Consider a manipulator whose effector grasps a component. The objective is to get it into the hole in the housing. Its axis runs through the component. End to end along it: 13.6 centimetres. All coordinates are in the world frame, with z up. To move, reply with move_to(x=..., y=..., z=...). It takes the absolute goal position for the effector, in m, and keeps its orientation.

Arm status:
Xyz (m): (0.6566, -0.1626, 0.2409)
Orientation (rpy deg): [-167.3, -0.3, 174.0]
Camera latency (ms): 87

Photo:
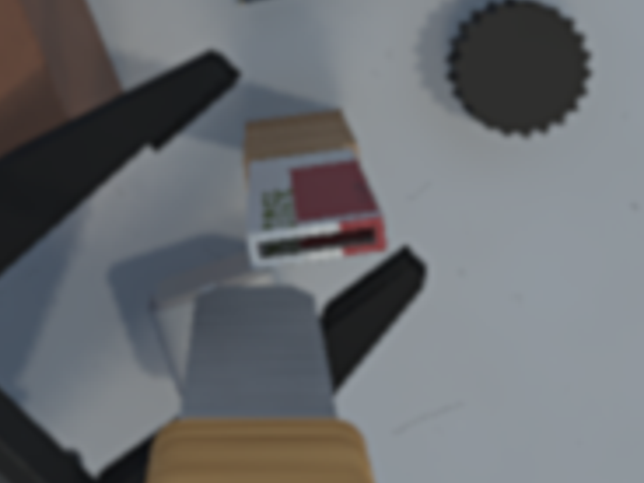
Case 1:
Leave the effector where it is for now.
move_to(x=0.6566, y=-0.1626, z=0.2409)
